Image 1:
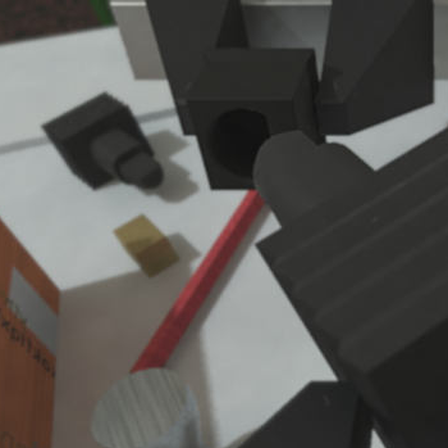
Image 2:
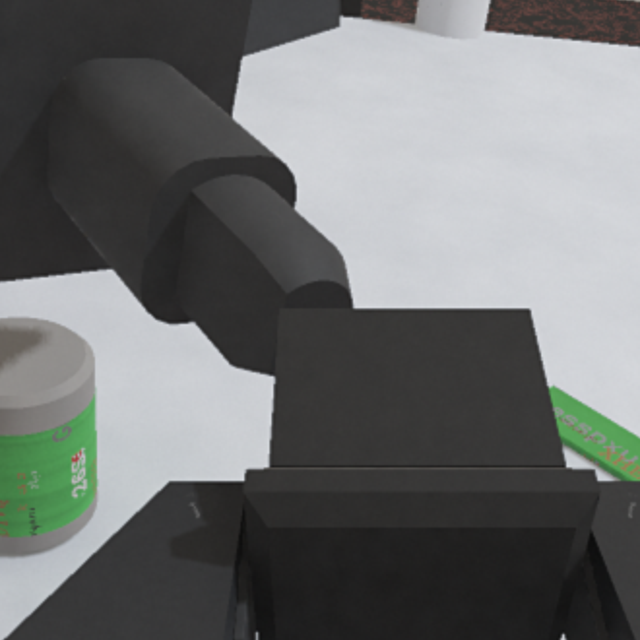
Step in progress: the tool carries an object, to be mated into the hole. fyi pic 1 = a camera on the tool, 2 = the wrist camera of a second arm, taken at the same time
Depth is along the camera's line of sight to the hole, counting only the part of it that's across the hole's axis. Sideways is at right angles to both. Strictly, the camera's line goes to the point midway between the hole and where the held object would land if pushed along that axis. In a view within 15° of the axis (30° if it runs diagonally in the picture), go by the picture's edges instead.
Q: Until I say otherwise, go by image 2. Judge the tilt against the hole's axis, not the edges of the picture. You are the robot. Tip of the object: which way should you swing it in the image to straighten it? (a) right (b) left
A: b

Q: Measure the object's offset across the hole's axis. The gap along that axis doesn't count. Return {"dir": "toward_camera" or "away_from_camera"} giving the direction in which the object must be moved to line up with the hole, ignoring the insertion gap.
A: {"dir": "away_from_camera"}

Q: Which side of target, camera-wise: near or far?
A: Near.

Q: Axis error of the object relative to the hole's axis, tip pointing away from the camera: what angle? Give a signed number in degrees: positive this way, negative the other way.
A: 2

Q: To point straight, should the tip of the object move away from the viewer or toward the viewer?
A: toward

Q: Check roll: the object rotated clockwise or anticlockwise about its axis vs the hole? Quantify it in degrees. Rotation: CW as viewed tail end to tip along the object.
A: 15 degrees anticlockwise

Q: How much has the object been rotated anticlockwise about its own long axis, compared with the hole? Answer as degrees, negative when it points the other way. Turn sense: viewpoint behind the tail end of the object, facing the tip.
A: 15
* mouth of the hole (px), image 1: (249, 147)
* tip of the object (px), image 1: (283, 160)
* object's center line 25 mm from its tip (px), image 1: (338, 216)
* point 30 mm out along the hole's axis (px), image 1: (213, 227)
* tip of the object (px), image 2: (305, 330)
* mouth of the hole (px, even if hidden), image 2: (399, 396)
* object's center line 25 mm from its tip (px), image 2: (192, 214)
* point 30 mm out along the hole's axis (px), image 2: (387, 222)
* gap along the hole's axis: 8 mm
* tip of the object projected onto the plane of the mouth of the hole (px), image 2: (303, 385)
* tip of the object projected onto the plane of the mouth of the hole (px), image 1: (290, 141)
